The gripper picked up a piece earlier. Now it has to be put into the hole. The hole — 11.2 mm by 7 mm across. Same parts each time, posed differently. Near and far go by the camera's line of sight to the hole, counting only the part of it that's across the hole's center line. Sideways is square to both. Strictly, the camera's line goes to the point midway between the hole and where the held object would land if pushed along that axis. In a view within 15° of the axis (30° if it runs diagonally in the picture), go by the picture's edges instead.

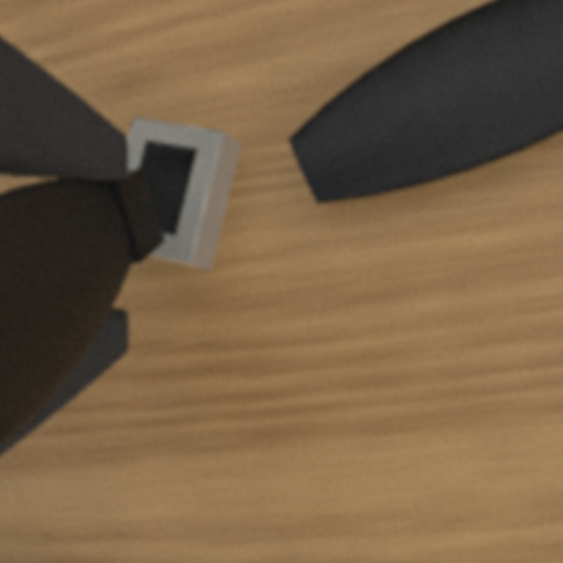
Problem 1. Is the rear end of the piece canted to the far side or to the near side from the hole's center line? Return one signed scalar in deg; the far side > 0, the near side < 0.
-14
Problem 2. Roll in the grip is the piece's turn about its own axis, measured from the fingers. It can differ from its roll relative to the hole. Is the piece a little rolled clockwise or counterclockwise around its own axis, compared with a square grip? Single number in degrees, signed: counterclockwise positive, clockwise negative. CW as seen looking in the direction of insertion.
+11
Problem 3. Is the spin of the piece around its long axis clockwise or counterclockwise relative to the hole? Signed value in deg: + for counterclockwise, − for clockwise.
+22
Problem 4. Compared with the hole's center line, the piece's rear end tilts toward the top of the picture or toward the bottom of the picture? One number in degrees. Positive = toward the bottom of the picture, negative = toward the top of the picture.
+24
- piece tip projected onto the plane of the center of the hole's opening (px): [153, 216]
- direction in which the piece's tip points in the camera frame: [0.21, -0.34, 0.91]

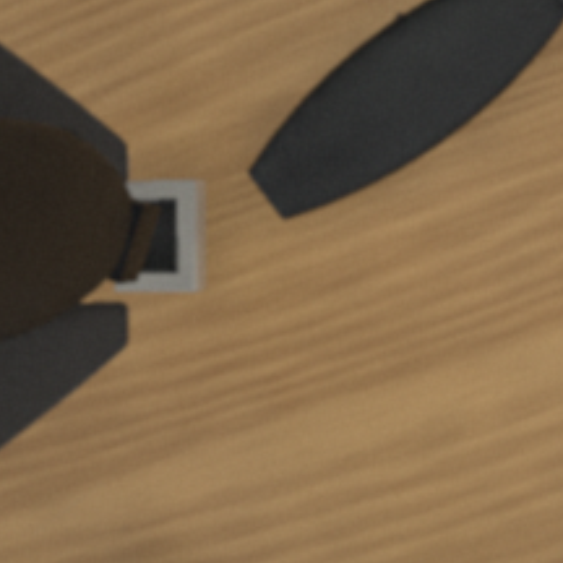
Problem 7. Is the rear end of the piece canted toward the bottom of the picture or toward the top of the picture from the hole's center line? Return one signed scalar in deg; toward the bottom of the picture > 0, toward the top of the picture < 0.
-2
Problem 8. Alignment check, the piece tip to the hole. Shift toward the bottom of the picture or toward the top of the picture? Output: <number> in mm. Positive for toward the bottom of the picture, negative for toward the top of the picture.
+0.7
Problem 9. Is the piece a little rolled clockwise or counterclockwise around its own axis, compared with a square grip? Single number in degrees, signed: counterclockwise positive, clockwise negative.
-19
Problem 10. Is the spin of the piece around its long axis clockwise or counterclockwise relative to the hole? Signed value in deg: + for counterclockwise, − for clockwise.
-19
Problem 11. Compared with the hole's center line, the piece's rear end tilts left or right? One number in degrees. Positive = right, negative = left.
0
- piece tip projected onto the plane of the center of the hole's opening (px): [184, 232]
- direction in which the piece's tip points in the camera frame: [0.12, -0.04, 0.99]

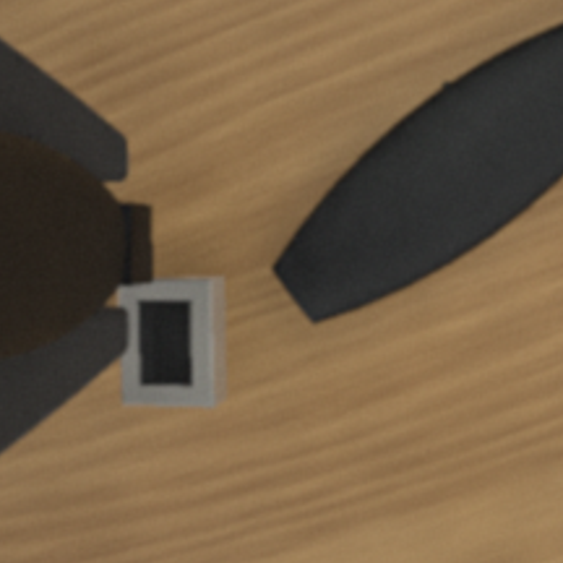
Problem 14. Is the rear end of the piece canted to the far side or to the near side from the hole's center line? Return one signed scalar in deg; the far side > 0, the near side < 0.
0
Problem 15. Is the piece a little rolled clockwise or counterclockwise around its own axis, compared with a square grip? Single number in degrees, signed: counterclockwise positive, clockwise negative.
0
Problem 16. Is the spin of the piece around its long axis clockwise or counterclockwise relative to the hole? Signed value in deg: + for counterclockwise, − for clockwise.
-1
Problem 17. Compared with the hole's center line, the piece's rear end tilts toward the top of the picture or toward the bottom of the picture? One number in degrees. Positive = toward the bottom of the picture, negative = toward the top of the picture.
0
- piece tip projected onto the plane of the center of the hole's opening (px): [160, 243]
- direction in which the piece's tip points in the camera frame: [0.16, -0.04, 0.99]

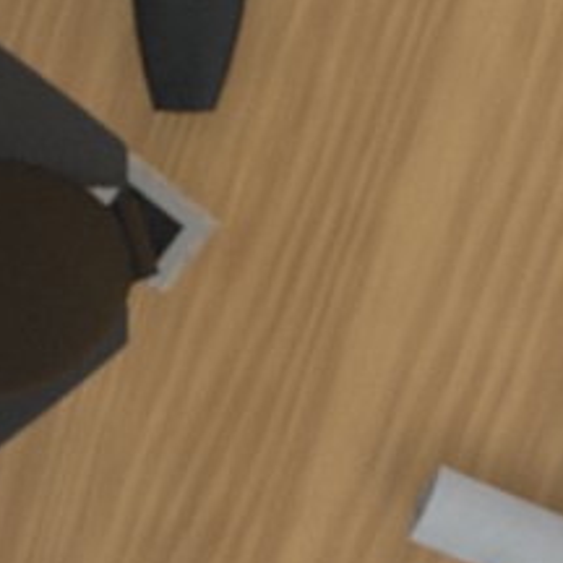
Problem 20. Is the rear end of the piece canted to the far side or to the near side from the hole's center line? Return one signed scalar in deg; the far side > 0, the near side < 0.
-2
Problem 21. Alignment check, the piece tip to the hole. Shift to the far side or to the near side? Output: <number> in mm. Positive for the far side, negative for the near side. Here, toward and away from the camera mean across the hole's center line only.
+5.7
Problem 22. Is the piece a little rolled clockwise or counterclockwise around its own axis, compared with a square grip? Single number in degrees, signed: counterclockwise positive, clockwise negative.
+17
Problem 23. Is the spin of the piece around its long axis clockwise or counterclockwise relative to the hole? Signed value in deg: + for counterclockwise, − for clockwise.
-34
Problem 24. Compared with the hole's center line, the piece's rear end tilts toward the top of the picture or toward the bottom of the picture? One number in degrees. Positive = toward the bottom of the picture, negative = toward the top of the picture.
+2
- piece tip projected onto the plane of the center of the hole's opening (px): [177, 238]
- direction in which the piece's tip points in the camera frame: [0.09, -0.10, 0.99]

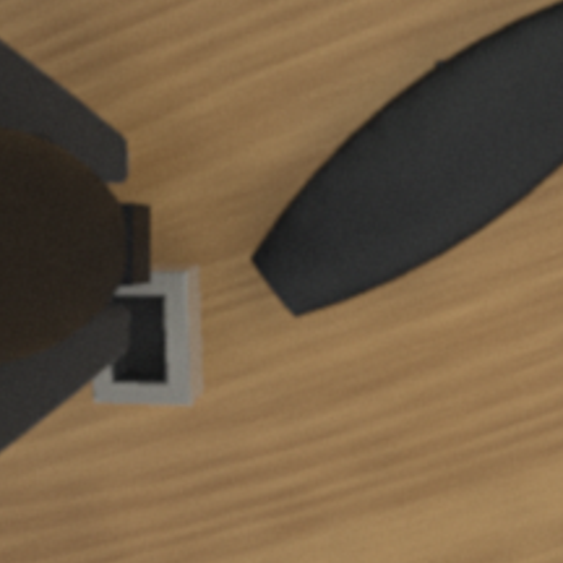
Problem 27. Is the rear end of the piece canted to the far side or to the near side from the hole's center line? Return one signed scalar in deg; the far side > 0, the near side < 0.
-3
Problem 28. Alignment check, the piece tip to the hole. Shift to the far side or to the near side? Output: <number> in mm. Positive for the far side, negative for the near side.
+5.9
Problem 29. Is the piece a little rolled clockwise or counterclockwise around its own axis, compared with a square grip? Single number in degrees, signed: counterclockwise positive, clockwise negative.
0
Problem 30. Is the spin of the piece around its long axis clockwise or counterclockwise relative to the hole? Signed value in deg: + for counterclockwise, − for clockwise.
0
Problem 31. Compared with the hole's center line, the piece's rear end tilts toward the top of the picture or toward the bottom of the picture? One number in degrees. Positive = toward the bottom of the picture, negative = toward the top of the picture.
-5
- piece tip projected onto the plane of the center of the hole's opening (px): [134, 242]
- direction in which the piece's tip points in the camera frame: [0.12, -0.04, 0.99]

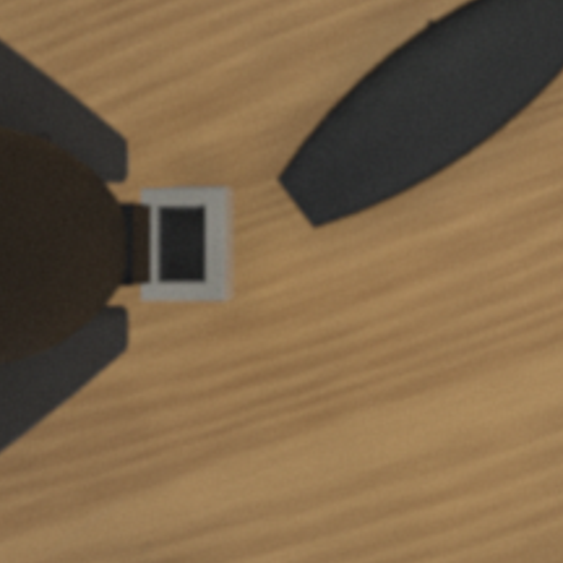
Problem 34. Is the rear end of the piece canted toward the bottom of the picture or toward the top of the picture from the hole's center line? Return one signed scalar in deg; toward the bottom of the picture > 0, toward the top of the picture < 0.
0
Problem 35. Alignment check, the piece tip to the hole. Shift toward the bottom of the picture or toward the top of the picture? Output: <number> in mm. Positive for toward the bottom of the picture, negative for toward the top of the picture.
0.0
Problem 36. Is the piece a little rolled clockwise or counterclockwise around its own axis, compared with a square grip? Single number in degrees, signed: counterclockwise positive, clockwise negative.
0
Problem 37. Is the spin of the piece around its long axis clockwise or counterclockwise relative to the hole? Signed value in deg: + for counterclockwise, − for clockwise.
0
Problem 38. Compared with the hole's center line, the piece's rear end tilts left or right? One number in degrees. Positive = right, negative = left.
0
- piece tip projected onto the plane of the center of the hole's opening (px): [181, 243]
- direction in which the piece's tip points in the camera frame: [0.12, -0.04, 0.99]
